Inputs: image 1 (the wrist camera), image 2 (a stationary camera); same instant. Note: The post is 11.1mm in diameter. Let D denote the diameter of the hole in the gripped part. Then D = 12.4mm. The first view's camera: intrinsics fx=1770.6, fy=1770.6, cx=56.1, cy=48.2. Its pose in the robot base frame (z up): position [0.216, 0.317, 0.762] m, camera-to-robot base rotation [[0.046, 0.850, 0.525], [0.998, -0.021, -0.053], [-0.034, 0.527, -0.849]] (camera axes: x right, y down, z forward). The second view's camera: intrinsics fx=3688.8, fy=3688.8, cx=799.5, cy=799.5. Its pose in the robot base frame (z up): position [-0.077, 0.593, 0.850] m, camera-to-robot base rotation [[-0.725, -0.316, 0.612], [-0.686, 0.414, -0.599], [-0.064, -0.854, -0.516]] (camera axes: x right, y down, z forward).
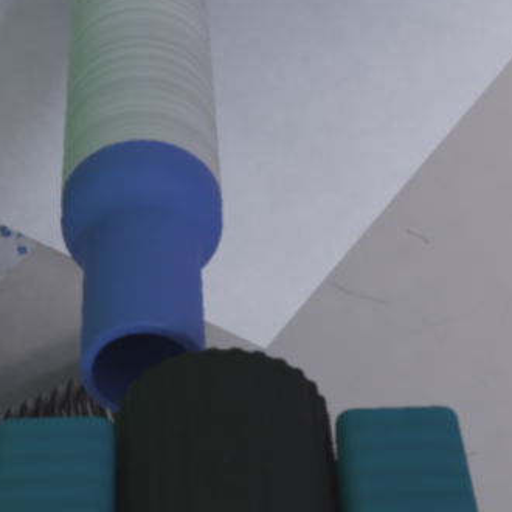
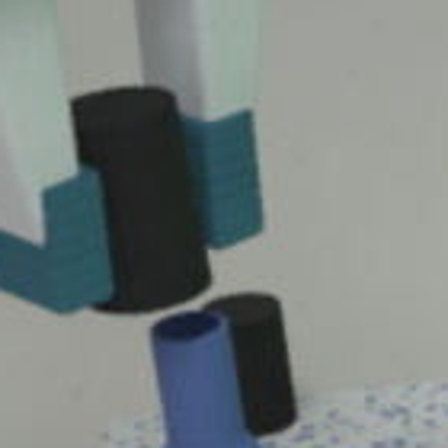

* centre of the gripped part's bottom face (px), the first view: x=221, y=423
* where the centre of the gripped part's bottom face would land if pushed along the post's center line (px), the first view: x=217, y=359
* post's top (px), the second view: x=188, y=325
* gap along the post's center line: 7.8 mm
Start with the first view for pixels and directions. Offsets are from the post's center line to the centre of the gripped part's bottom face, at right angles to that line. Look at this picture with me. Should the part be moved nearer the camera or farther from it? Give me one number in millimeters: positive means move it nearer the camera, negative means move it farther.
-1.3 mm
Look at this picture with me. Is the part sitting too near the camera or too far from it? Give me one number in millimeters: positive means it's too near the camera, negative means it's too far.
+1.3 mm
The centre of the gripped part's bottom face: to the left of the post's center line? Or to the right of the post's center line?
right
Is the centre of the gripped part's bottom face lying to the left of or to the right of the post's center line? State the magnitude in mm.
right, 6.4 mm
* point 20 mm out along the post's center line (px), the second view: x=166, y=191
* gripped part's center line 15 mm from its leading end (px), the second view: x=127, y=187
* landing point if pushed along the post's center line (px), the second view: x=158, y=343
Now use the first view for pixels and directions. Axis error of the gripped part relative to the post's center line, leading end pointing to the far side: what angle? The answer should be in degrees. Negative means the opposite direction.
-4
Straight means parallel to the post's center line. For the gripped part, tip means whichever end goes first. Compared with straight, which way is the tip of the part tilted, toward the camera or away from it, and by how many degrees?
Toward the camera, 4°
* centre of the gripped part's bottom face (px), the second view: x=149, y=291
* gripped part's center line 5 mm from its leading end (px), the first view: x=224, y=470
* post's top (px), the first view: x=143, y=372
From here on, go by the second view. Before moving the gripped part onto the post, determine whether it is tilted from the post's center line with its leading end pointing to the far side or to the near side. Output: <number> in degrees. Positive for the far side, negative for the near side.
-3
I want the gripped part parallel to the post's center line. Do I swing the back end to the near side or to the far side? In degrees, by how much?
near side, 3°
